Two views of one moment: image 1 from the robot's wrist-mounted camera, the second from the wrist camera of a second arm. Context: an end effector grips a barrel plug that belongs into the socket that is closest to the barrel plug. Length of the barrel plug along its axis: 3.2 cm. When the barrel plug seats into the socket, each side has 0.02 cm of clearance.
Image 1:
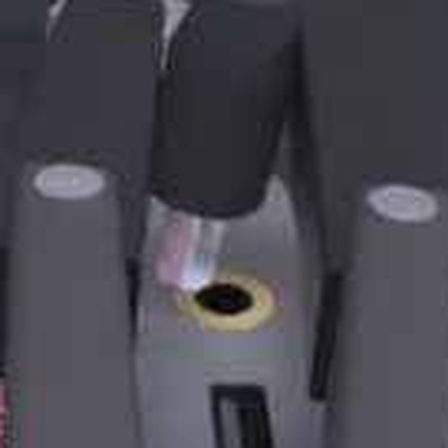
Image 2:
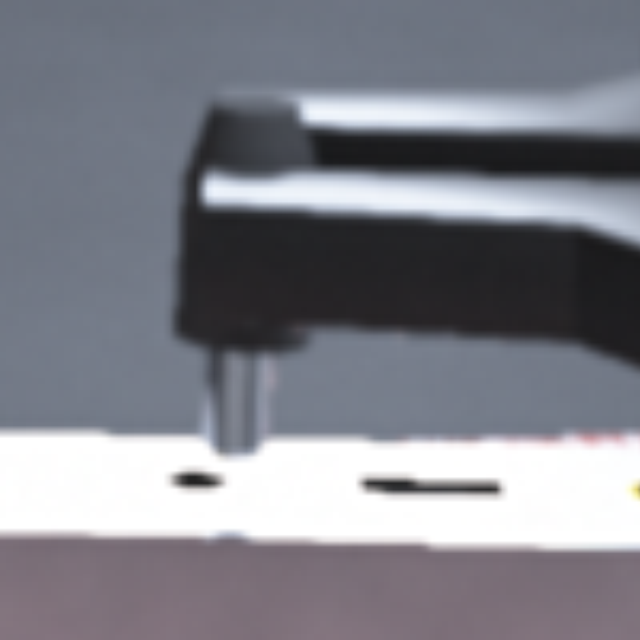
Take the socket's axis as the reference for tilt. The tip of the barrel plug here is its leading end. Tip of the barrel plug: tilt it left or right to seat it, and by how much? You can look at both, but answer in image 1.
Right by 5.8°
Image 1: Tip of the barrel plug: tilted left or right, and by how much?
Left by 5.8°
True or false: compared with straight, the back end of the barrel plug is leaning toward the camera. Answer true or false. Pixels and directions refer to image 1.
true
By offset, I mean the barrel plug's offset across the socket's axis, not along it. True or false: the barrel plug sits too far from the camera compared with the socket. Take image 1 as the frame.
False
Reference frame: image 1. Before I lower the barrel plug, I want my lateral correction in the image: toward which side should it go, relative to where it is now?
The right.
